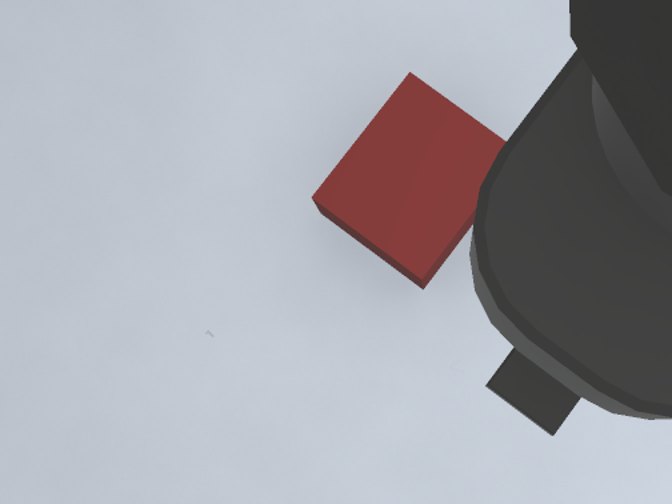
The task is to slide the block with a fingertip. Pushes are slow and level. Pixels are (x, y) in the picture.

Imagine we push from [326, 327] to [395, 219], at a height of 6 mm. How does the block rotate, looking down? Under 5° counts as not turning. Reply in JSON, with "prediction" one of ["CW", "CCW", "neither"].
{"prediction": "neither"}
